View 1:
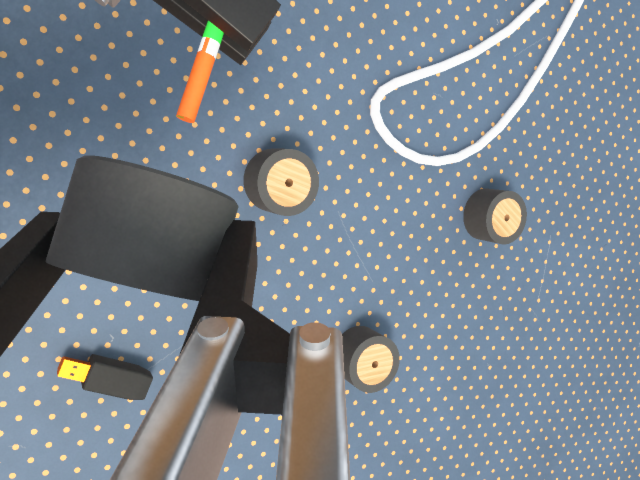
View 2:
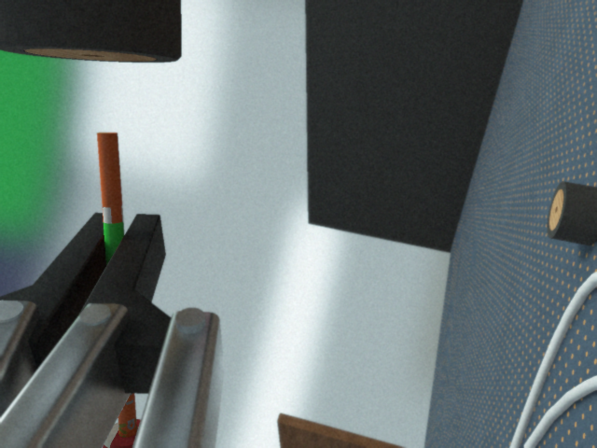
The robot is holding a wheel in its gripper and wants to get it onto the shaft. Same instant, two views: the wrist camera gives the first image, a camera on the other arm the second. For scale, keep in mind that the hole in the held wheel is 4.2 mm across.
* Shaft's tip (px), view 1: (185, 119)
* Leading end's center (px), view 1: (161, 181)
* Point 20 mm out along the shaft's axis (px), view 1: (155, 208)
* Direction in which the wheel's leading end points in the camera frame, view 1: [0.25, -0.96, 0.10]
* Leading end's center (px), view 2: (93, 55)
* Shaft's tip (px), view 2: (107, 132)
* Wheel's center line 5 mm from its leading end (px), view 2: (91, 27)
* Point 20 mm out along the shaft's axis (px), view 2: (99, 24)
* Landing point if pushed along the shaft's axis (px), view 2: (98, 132)
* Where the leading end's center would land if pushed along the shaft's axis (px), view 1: (183, 116)

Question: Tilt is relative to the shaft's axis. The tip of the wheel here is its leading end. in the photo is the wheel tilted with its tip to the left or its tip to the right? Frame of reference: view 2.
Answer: left

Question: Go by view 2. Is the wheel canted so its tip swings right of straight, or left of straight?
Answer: Left

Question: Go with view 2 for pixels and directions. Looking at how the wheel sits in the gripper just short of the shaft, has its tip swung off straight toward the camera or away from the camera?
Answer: Its tip has swung 1.6° toward the camera.

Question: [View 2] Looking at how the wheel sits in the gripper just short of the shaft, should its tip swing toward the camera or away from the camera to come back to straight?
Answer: Its tip should swing 1.6° away from the camera.

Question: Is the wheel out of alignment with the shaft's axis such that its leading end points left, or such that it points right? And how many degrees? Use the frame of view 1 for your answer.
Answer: Left, 2.2°

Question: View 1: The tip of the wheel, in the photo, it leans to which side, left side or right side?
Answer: left
